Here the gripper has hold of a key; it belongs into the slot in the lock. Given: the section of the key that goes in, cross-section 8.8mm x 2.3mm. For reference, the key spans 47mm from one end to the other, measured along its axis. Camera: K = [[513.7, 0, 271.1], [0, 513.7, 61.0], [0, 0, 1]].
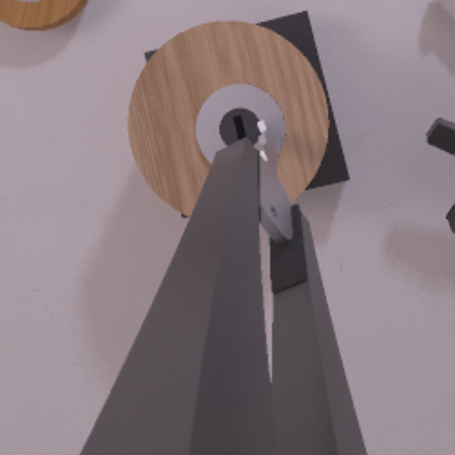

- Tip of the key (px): (266, 125)
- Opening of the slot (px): (240, 129)
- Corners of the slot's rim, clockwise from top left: (232, 116), (241, 114), (247, 141), (239, 143)
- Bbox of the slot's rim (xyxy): [232, 114, 247, 143]
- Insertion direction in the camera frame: [0.10, 0.04, 0.99]
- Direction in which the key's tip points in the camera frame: [-0.02, -0.45, 0.89]
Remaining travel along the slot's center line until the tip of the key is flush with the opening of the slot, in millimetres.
Unclear when looking along the axis: about 0 to 12 mm. A side view would settle it.
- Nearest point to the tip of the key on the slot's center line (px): (239, 129)
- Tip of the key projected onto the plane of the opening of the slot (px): (266, 125)
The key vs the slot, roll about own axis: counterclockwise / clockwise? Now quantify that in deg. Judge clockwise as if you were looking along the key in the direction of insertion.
Counterclockwise, 15 deg
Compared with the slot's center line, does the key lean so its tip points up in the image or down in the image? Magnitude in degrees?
Up, 30 deg
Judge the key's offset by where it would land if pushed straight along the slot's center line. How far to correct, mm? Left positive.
9.2 mm
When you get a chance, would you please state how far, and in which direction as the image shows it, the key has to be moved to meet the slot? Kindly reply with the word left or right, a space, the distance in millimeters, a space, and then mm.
left 9.2 mm
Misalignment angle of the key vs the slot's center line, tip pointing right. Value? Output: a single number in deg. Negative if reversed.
-6
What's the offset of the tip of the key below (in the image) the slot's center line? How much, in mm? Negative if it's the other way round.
-1.4
